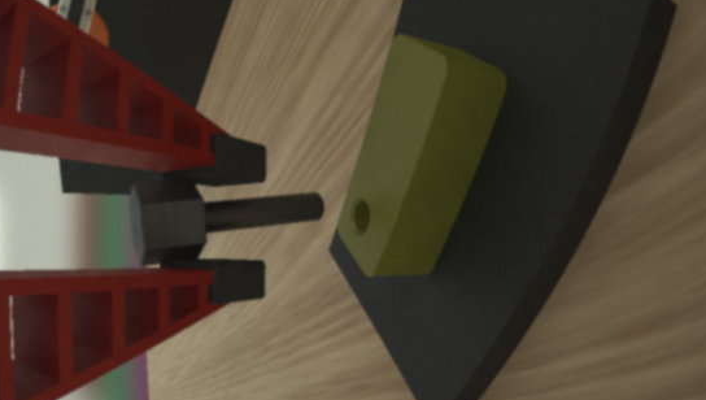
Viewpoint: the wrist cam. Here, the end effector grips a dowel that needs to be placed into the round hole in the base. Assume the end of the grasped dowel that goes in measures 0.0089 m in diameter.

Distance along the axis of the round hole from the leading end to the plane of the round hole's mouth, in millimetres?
9.0 mm
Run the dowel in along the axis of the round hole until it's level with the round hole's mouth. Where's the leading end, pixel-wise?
[343, 207]
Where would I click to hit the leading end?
[318, 206]
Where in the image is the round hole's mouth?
[359, 216]
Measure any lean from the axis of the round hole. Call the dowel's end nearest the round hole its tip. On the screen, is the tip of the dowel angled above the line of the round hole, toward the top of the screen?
Yes
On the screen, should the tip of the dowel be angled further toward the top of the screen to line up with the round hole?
No
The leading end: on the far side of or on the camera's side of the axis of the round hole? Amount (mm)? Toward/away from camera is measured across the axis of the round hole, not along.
10.1 mm to the far side
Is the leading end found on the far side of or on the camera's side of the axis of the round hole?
far side
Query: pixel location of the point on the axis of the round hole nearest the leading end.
[333, 215]
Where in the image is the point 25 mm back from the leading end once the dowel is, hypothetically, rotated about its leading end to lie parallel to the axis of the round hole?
[240, 203]
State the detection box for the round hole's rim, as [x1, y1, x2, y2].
[351, 200, 367, 232]
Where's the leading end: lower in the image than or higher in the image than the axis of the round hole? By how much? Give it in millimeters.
2.7 mm higher
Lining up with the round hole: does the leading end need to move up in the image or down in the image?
down
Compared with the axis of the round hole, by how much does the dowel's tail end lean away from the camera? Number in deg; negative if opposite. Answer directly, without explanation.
-5
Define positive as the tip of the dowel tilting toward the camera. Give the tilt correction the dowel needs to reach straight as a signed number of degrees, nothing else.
5
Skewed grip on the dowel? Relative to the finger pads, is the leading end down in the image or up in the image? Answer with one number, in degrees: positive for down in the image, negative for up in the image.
-7
